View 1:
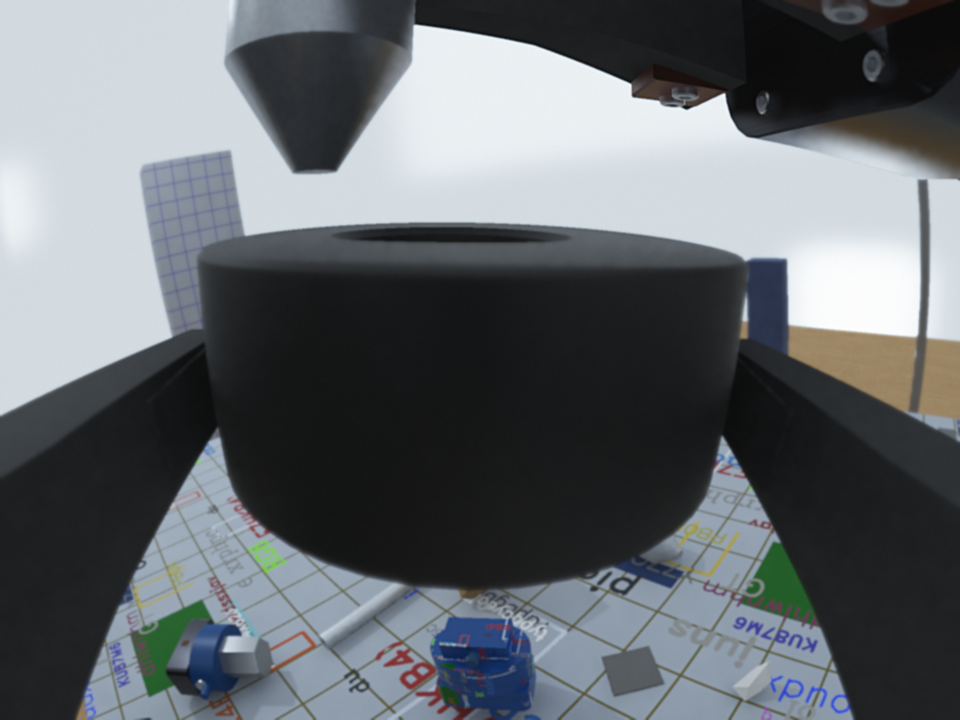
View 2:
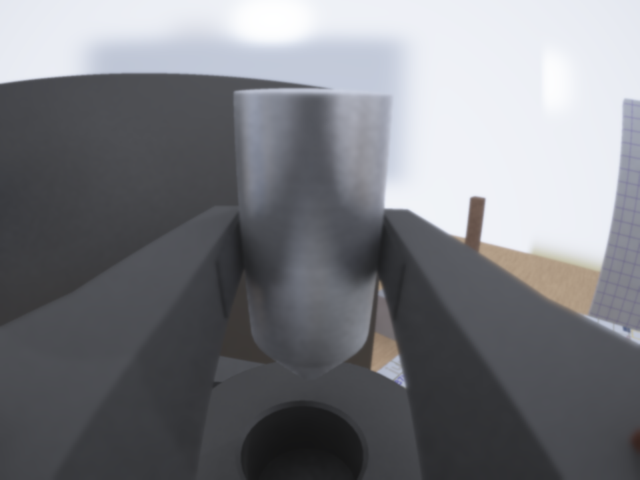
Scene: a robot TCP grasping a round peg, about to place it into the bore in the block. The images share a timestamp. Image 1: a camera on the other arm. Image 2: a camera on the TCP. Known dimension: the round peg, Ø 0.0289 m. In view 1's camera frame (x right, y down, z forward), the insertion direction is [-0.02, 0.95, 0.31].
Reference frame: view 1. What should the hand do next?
Tilt the round peg's rear end 2.3° nearer to the camera, pivoting on its leading end. Shift the round peg 20.0 mm to the right and 6.4 mm nearer to the camera. Then push it straight in.
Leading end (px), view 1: (314, 172)
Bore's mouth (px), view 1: (451, 233)
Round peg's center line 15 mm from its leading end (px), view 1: (317, 77)
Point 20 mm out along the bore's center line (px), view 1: (454, 94)
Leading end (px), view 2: (309, 370)
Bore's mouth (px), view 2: (301, 451)
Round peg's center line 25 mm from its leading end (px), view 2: (310, 300)
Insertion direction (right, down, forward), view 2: [0.01, 0.89, 0.46]
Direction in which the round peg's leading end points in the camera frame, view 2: [-0.02, 0.89, 0.45]
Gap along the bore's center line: 9.3 mm
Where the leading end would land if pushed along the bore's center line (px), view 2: (310, 390)
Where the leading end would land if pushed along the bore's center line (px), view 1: (315, 233)
